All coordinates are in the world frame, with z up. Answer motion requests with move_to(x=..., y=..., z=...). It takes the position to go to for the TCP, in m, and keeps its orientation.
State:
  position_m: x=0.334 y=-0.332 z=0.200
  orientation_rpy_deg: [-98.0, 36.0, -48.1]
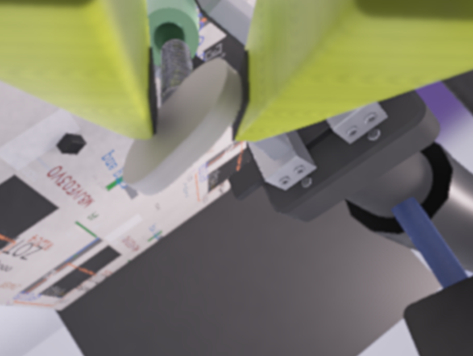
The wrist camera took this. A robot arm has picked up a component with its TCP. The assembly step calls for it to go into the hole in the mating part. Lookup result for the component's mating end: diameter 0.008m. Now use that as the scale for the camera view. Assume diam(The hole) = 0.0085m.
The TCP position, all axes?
x=0.334 y=-0.332 z=0.200
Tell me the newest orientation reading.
[-98.0, 36.0, -48.1]
